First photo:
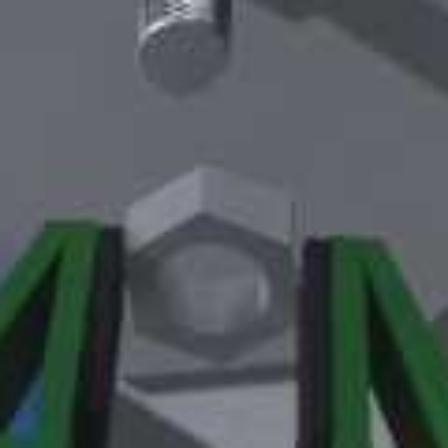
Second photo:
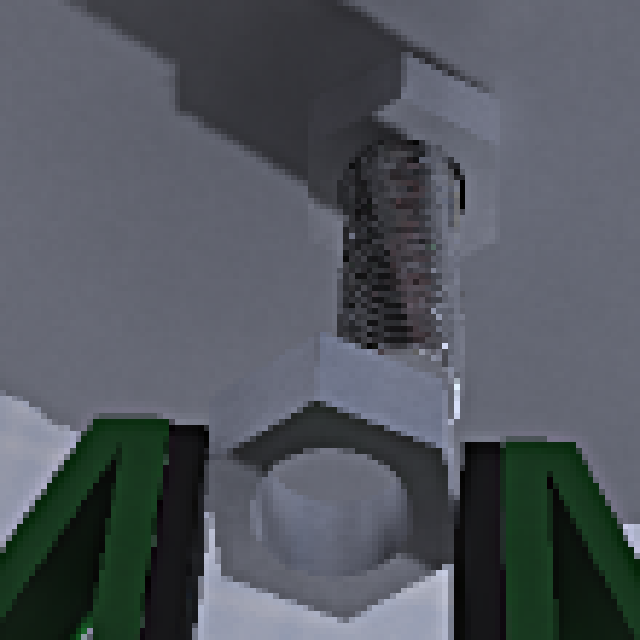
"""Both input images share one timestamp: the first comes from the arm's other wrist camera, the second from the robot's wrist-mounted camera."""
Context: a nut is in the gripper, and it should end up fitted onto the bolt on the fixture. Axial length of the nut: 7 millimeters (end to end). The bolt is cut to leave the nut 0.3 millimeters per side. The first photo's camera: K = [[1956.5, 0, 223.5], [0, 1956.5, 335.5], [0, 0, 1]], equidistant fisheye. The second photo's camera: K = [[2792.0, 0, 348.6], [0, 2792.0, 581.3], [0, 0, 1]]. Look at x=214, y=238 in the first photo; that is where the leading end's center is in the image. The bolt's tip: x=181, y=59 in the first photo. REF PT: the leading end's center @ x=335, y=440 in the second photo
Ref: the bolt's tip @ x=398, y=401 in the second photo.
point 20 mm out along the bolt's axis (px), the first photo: x=167, y=193
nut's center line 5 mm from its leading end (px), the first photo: x=212, y=276
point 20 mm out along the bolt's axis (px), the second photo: x=392, y=606
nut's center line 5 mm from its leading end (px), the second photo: x=332, y=494
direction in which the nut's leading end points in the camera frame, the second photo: [0.03, -0.62, 0.78]
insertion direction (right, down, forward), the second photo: [0.03, -0.62, 0.78]
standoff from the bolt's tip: 15.0 mm
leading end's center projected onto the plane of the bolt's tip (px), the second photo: x=343, y=294
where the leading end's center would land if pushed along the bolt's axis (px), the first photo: x=221, y=137
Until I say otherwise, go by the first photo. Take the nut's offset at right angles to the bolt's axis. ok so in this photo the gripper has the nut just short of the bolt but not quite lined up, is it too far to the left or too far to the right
too far to the right
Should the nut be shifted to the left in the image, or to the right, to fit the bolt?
It should be shifted to the left.
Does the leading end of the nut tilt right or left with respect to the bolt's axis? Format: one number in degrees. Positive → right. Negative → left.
0
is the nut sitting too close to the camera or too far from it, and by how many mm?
too far from the camera, 7.4 mm
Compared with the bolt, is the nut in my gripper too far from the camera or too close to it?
It's too far from the camera.
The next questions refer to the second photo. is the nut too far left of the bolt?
yes
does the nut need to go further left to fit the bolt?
no
